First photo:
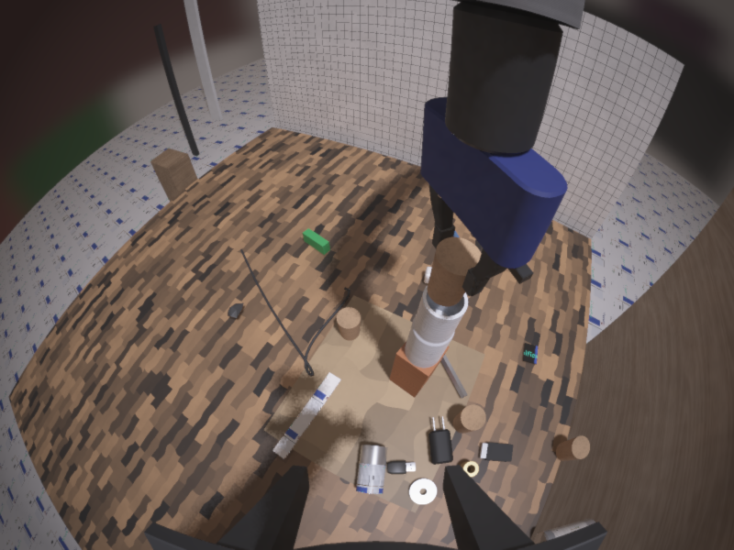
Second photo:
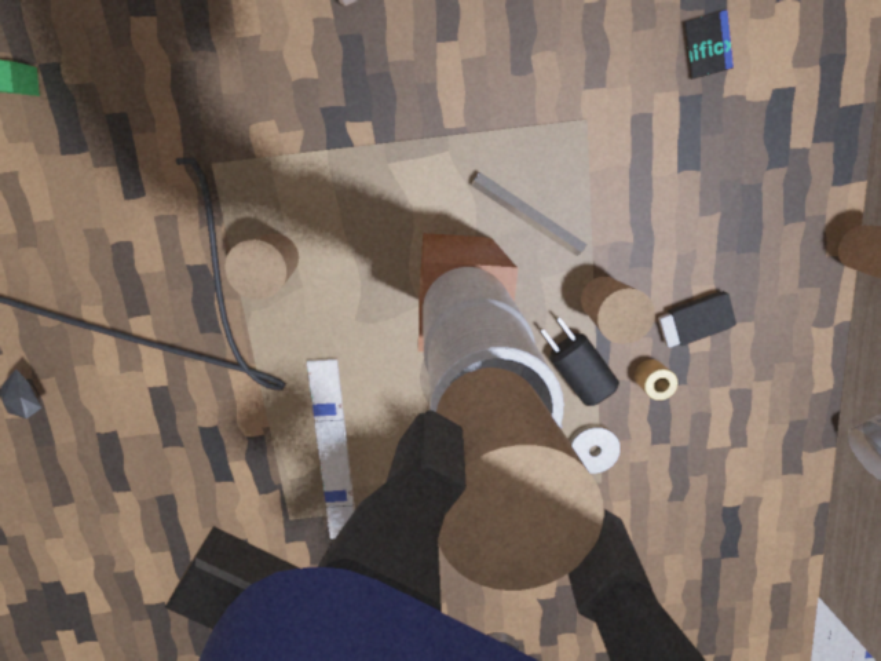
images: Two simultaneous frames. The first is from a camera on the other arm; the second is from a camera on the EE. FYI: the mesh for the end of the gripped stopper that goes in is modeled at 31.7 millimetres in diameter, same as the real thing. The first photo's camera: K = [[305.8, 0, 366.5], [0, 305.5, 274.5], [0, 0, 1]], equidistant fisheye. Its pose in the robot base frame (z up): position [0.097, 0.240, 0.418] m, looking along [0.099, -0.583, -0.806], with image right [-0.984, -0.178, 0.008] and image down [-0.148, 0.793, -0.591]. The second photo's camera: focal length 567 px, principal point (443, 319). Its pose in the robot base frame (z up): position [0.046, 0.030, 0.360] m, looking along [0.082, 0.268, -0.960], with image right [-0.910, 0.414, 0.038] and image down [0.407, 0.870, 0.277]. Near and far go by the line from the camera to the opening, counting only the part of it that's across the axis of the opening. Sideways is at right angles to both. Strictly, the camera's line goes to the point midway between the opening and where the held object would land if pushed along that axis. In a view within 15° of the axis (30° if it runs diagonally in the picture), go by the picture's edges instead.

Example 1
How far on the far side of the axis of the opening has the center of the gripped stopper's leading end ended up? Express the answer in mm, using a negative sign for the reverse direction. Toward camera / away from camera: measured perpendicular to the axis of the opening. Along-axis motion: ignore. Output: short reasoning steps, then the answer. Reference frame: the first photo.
The first photo: leading end at (444, 290), opening at (445, 298)
The second photo: leading end at (488, 417), opening at (497, 411)
Let g be the gap along the axis, d the offset away from the first photo's camera, and s the offset to the right in the first photo
s ≈ -3.0 mm
In the first photo it looks 5.7 mm out along the axis: 0.57 g + 0.82 d + 0.01 s = 5.7
In the second photo it looks 0.9 mm out along the axis: 0.44 g - 0.89 d + 0.13 s = 0.9
Solving: g = 7.1 mm, d = 2.1 mm
Answer: 2.1
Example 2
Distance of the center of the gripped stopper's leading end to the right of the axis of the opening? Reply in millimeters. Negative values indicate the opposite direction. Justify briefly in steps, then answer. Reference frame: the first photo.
Leading end at (444, 290), opening at (445, 298)
Gap along the axis ≈ 7.1 mm
Pushed straight in, it lands at (443, 295)
Its miss has a component of 3.7 px to the left
Scale that way ≈ 1.21 px/mm
Offset = 3.7 / 1.21 = 3.1 mm
Answer: -3.1
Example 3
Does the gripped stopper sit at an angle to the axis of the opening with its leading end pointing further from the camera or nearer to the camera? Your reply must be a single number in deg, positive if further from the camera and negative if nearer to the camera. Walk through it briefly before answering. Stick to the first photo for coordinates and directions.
If it were straight, the gripped stopper would be seen about 36° from end-on
It's seen about 35° from end-on
Its rear end leans 36 - 35 = 1° nearer to the camera, so its leading end points further from the camera
Answer: 1
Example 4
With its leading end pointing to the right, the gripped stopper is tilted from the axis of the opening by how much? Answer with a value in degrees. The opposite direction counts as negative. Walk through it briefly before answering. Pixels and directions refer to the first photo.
Leading end at (444, 290)
30 mm back along its center line: (454, 268)
If it were straight, that would be at (453, 267)
The difference has a component of 0.9 px to the right
At about 1.37 px/mm, that's 0.9 / 1.37 = 0.7 mm
Its rear end leans asin(0.7 / 30) = 1° that way, so its leading end points to the left
Answer: -1
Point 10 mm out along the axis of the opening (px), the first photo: (448, 291)
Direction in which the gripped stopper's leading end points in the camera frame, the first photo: [-0.02, 0.57, 0.82]
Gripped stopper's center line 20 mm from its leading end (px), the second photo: (500, 455)
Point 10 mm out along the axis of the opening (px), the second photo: (501, 427)
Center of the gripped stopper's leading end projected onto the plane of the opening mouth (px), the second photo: (485, 406)
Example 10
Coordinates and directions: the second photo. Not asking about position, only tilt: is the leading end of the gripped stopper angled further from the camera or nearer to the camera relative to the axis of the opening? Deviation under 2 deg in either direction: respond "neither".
neither
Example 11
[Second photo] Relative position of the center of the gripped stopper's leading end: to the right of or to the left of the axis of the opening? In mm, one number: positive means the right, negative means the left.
-2.7
